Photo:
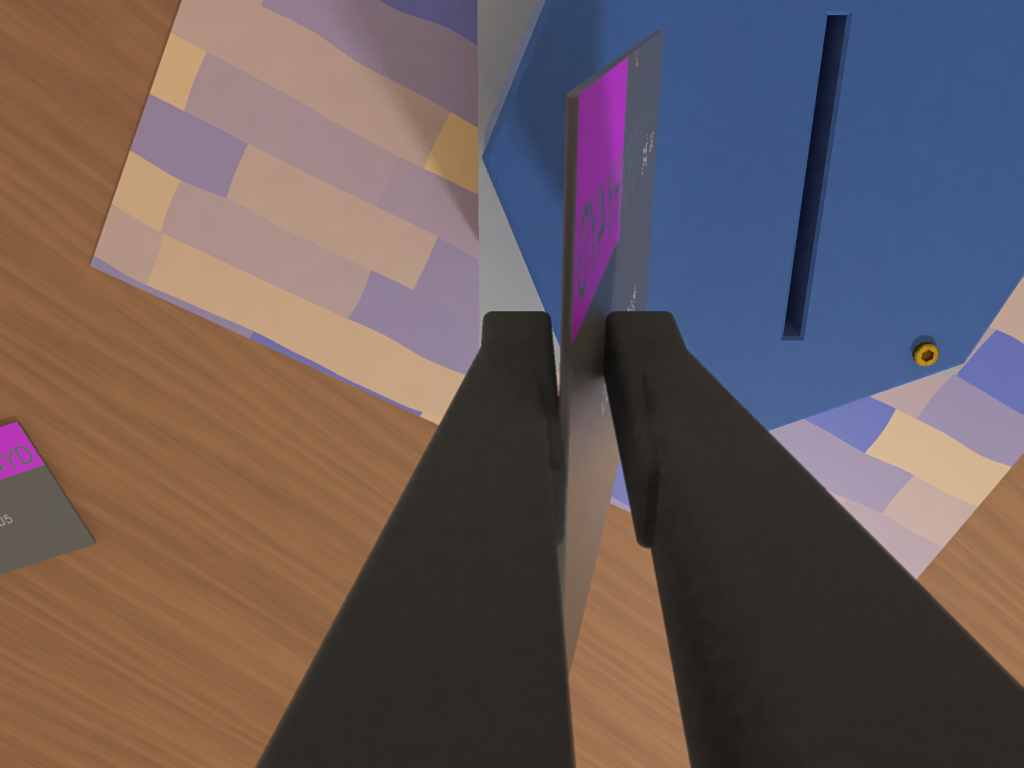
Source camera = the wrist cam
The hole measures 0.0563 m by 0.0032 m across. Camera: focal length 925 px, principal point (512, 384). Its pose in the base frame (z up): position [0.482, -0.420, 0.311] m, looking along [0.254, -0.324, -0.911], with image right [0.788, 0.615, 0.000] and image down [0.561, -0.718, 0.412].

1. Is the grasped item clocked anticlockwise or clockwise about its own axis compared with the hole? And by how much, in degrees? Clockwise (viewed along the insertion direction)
0°
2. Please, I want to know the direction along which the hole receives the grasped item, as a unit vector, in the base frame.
[0.00, 0.00, -1.00]
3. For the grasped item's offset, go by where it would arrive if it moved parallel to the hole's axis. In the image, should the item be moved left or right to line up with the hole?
Right
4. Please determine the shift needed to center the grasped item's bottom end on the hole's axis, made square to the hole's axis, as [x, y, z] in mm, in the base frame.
[24.0, 19.0, 0.0]
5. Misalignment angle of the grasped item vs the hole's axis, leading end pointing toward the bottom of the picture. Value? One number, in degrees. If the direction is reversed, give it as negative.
1
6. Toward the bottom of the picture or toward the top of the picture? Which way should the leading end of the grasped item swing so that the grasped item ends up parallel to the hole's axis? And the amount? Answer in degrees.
Up, 1°
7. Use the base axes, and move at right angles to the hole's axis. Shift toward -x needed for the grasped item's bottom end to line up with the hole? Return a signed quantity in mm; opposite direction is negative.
-24.0
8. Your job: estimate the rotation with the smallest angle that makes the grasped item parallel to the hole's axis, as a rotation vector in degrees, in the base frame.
[-7, 10, 0]
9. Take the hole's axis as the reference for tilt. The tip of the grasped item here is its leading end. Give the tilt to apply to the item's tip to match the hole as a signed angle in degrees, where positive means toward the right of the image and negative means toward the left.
-12°
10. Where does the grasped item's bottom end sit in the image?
(649, 207)
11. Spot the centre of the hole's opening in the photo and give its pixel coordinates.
(813, 187)
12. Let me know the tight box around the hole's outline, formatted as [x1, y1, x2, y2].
[783, 15, 848, 337]
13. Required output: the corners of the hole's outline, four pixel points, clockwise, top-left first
(828, 15), (848, 15), (801, 337), (783, 337)
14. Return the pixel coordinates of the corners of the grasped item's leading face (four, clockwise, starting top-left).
(657, 39), (663, 39), (643, 353), (638, 353)
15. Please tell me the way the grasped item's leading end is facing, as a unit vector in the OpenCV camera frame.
[0.21, -0.39, 0.89]
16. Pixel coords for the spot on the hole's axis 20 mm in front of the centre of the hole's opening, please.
(851, 215)
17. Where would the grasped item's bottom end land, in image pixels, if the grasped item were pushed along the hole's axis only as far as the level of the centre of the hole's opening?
(639, 189)
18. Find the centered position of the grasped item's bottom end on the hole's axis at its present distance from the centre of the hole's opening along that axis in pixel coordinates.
(838, 205)
